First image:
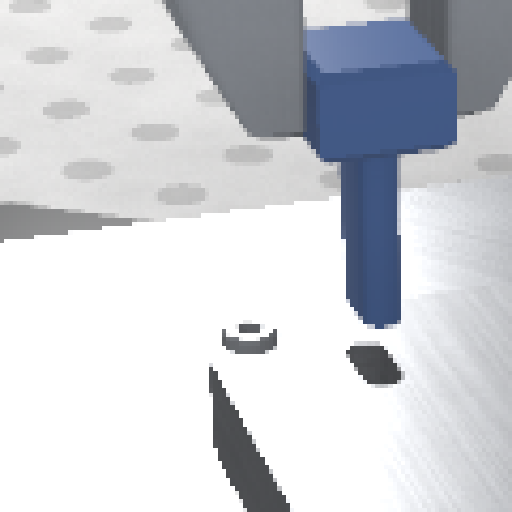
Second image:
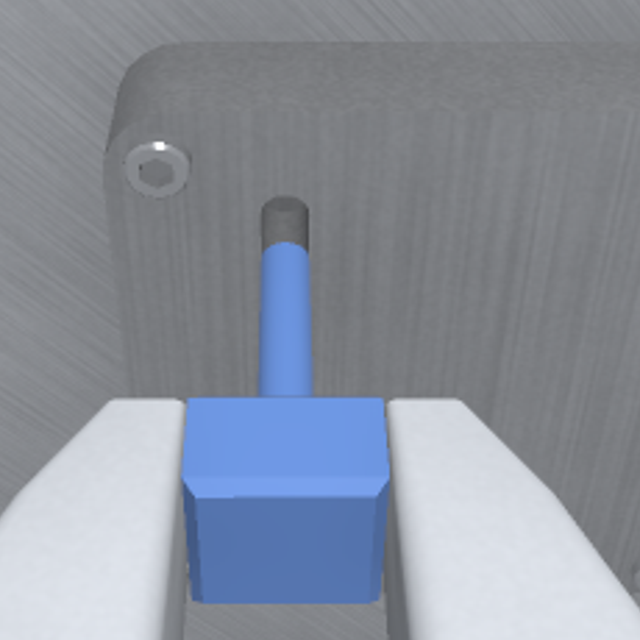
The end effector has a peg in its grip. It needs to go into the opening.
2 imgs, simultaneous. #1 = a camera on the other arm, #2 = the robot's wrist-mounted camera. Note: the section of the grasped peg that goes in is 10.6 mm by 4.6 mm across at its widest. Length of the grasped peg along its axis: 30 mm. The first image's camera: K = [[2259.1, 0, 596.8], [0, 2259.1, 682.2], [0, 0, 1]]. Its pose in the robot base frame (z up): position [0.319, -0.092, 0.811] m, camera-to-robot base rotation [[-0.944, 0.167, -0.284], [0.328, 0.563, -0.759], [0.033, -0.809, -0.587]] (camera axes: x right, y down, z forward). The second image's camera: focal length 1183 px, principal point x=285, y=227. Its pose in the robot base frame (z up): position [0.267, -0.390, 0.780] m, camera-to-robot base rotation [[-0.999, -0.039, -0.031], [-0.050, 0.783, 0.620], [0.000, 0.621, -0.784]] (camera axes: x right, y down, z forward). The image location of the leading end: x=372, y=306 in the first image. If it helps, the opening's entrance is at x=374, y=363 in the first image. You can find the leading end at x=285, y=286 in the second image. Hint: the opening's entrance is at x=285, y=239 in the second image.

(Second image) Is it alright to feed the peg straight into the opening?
Yes. It's lined up and straight, so guide it straight in.
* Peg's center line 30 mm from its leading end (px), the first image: x=365, y=46
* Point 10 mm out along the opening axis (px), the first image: x=372, y=284
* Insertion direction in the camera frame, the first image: [-0.03, 0.81, 0.59]
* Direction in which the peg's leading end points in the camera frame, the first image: [-0.03, 0.81, 0.59]
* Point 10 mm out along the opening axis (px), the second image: x=285, y=307
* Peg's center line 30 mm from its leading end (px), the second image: x=285, y=550
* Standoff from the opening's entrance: 7.2 mm
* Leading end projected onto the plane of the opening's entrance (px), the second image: x=285, y=238
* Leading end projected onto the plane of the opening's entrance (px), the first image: x=374, y=363
